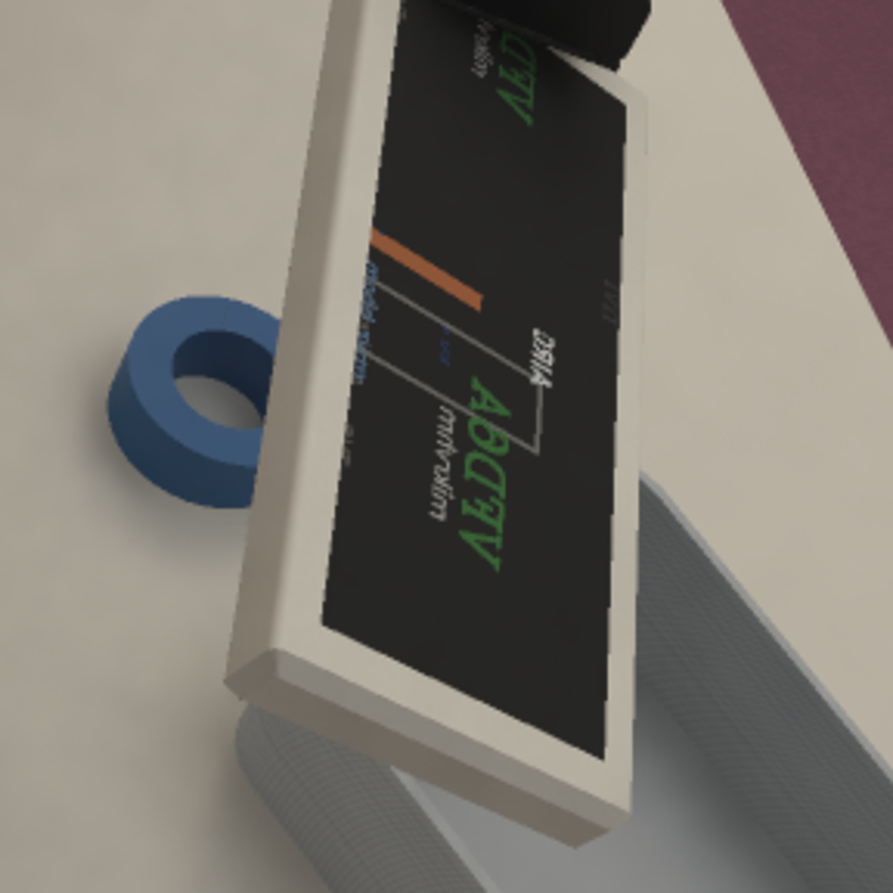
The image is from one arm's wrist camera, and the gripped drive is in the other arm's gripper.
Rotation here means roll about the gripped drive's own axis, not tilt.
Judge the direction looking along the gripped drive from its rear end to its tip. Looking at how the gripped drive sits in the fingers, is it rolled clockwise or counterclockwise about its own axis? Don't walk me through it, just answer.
Counterclockwise
